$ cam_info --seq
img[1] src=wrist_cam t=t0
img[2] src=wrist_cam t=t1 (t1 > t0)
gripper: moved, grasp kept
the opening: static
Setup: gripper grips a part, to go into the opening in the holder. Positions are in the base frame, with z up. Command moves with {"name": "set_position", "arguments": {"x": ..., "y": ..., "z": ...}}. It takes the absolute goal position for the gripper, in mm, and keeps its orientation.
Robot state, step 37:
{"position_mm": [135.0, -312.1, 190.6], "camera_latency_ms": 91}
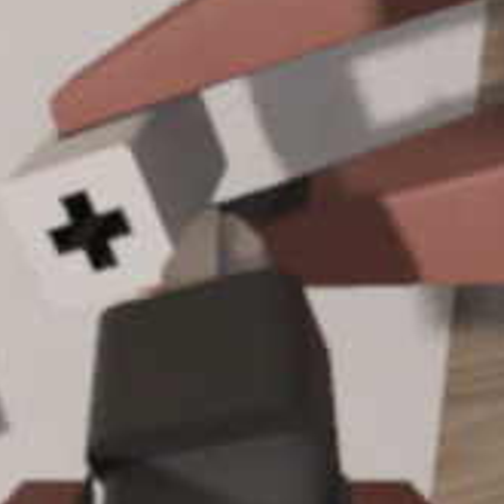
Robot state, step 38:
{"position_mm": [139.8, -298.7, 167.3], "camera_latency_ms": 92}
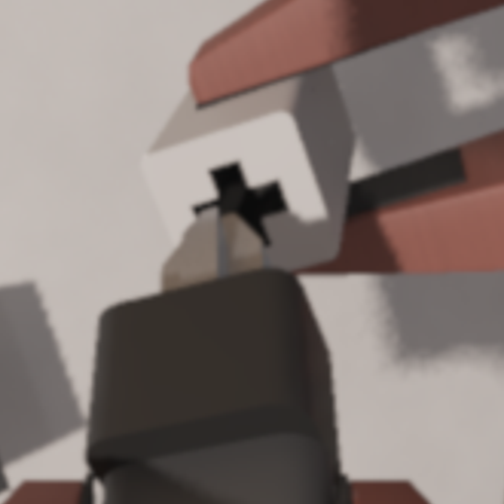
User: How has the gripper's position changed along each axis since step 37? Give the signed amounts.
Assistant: [4.8, 13.4, -23.3]
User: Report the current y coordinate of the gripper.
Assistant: -298.7
